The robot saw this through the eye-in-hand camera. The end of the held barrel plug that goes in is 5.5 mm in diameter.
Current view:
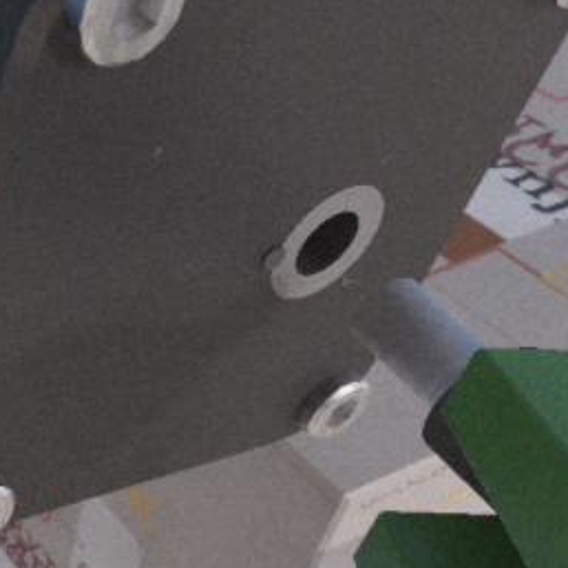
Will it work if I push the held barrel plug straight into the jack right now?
No. Tilt the held barrel plug's rear end 4 degrees toward the top of the picture and 6 degrees to the far side, pivoting on its tip. Move the held barrel plug 1.1 mm toward the top of the picture. Then slide it straight in.
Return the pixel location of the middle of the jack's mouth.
[326, 243]
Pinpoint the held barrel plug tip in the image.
[376, 301]
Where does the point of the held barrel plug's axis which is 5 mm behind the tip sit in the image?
[423, 343]
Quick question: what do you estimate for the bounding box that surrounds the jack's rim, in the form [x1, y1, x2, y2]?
[294, 210, 358, 275]
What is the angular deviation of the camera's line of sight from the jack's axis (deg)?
61
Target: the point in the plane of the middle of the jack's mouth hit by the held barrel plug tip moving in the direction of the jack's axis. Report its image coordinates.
[315, 255]
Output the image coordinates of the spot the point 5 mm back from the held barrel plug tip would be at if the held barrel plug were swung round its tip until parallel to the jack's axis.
[429, 342]
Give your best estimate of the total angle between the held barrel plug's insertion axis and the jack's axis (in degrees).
7
